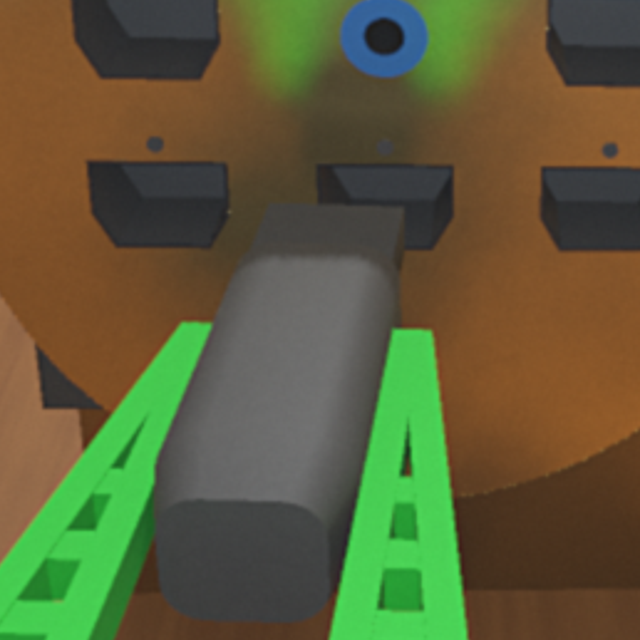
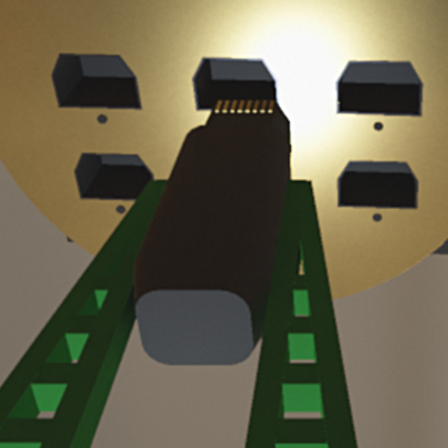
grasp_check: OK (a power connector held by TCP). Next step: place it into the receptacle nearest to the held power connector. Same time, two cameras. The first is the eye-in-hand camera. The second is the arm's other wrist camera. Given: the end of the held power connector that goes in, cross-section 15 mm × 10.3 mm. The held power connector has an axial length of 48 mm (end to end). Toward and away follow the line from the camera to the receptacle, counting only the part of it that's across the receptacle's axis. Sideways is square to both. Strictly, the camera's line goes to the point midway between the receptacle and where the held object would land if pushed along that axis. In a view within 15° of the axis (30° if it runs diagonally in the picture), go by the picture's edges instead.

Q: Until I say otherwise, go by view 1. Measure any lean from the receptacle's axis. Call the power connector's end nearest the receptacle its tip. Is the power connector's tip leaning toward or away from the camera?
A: It's leaning toward the camera.
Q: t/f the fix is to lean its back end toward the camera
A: true
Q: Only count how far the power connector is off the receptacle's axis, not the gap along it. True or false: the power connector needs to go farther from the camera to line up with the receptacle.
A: True
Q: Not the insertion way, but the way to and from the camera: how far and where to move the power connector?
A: 1 mm farther from the camera
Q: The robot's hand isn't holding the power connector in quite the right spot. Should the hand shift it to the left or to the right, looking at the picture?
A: It should shift it to the right.
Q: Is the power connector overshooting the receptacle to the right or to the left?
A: left
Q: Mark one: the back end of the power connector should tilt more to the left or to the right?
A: right
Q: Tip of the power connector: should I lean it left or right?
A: Left.
